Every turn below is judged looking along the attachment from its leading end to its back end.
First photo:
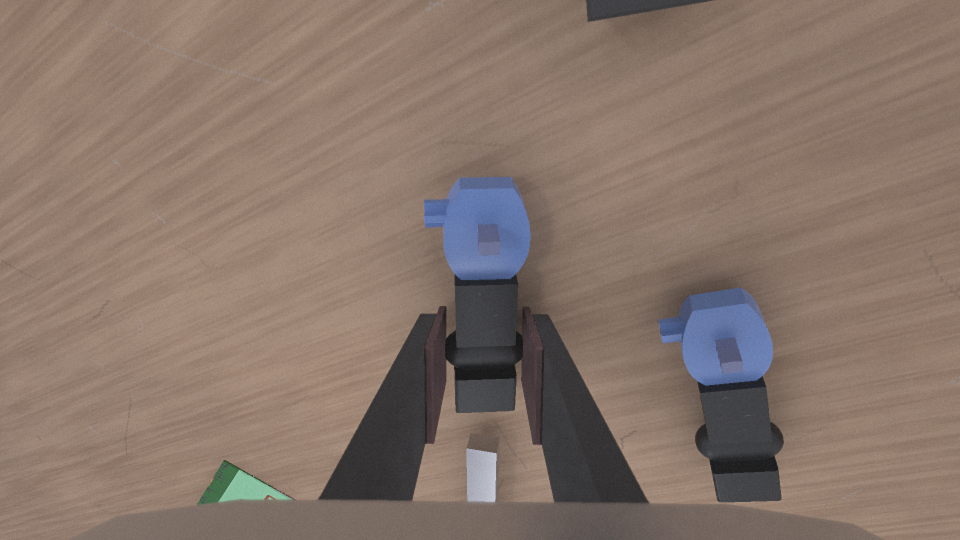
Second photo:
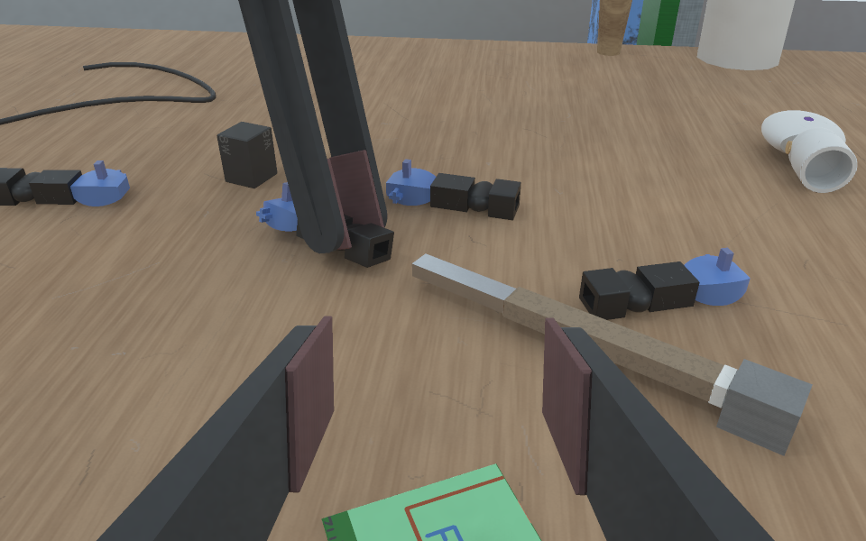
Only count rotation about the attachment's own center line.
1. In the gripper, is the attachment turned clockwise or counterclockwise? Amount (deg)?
4 degrees clockwise
